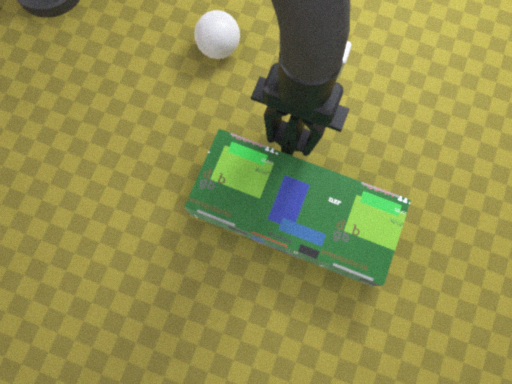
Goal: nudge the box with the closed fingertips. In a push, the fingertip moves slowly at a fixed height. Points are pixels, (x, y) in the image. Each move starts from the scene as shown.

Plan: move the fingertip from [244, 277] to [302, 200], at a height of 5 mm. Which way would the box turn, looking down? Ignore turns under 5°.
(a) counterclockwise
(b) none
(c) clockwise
b

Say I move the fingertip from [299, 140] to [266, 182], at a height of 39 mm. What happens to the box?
It slides, and turns counterclockwise by about 20° (seen from above).

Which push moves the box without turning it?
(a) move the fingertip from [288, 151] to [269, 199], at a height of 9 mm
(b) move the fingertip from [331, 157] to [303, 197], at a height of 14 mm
(b)

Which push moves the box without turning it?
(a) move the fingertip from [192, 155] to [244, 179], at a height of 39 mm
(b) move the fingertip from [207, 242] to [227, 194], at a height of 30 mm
(a)

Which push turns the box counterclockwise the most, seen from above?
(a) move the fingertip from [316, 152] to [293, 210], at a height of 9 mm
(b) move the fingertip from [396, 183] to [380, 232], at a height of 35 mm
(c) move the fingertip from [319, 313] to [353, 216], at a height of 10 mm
(c)

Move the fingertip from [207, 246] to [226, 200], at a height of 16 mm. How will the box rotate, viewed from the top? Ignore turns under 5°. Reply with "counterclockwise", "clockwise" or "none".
clockwise

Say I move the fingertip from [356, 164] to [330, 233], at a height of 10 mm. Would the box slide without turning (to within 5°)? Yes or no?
No

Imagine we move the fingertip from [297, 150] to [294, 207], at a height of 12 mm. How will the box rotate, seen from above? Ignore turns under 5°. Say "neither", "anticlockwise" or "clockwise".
neither

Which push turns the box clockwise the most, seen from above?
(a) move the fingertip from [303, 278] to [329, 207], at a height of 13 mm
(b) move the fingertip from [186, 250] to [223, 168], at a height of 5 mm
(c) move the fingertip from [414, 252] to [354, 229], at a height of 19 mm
(b)
